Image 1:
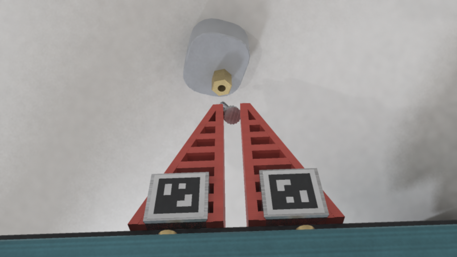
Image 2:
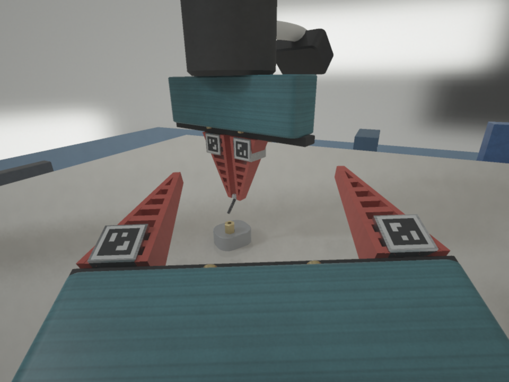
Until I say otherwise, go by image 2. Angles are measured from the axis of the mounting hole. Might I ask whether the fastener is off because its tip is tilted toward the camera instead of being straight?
Yes
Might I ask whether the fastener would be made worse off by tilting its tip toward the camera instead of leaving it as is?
Yes
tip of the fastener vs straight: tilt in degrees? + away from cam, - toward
-7°
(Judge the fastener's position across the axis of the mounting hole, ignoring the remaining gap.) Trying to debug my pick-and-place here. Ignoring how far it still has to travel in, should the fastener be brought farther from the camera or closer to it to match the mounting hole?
Farther
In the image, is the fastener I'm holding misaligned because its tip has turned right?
No
